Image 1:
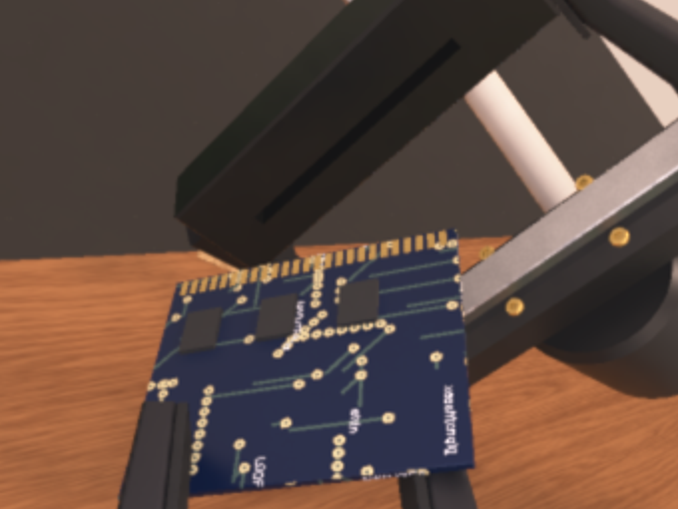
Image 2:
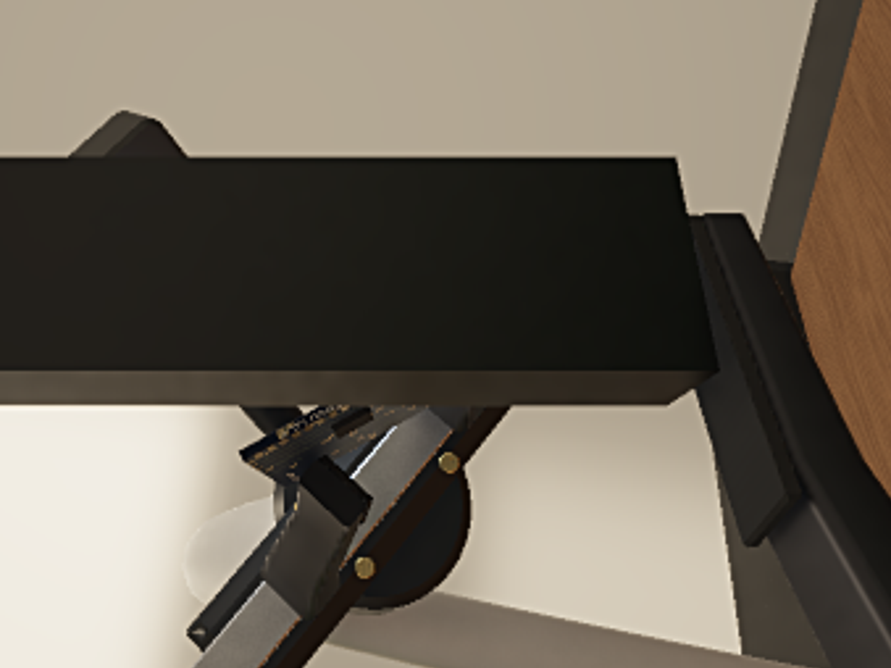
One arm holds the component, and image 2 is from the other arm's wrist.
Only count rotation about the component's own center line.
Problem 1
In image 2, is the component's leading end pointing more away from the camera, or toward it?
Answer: toward

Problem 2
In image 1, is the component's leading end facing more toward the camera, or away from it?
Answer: away

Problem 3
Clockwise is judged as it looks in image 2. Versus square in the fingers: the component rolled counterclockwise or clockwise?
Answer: clockwise
